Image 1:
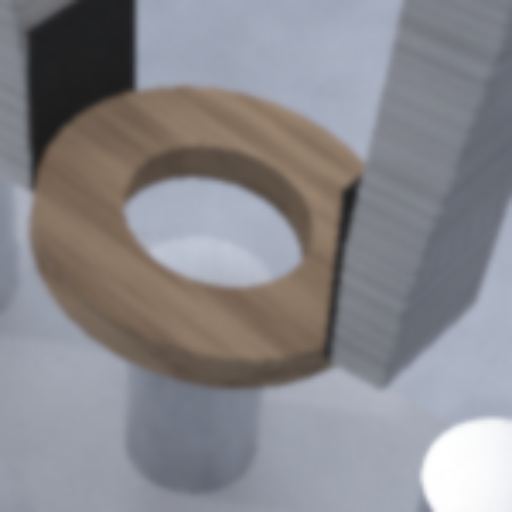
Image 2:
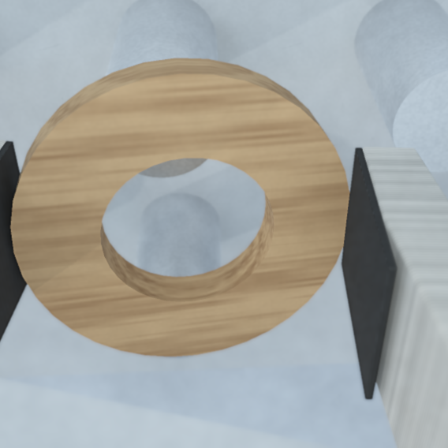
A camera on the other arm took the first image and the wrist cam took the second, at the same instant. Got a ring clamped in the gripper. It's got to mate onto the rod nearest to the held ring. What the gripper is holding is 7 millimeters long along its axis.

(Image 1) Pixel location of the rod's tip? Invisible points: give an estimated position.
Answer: (200, 290)
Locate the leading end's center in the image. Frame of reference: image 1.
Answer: (208, 245)
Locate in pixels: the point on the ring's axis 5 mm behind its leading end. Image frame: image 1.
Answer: (215, 223)
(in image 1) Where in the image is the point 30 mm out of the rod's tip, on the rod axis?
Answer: (209, 154)
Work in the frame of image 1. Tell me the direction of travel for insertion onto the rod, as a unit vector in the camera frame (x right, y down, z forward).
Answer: [0.05, 0.67, 0.74]
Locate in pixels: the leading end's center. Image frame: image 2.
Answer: (185, 211)
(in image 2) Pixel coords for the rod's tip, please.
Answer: (158, 127)
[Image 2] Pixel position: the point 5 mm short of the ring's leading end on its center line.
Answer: (188, 228)
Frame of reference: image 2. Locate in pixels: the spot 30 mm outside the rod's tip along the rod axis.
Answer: (147, 231)
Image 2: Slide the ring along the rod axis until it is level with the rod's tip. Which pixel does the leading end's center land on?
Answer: (187, 151)
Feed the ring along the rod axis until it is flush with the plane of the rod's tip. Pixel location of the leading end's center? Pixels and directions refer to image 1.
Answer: (203, 326)
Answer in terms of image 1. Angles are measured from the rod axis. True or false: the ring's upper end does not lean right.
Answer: false
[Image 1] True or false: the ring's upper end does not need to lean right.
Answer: true
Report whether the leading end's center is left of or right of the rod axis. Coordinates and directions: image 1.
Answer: right
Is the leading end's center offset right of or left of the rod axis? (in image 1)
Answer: right
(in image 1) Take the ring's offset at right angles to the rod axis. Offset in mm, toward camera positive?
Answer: 7 mm
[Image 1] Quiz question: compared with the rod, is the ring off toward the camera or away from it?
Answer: Toward it
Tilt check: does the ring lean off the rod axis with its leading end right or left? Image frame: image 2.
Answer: left
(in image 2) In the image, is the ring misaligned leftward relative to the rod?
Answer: No
